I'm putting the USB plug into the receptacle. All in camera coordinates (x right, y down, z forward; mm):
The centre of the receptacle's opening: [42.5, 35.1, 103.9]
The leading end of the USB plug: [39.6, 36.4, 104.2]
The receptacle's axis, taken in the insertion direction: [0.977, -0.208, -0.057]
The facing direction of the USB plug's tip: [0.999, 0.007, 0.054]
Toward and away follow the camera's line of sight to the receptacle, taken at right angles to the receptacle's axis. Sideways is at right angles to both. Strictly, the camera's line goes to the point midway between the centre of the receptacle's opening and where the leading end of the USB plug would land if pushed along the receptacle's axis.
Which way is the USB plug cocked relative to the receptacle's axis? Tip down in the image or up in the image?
Down
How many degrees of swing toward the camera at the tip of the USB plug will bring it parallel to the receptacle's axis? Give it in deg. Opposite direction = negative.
11
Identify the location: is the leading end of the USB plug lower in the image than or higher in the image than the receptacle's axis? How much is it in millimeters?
Lower, 0.6 mm
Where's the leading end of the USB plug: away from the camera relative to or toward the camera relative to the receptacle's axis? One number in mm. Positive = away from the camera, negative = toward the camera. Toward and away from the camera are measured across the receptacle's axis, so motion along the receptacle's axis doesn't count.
0.4
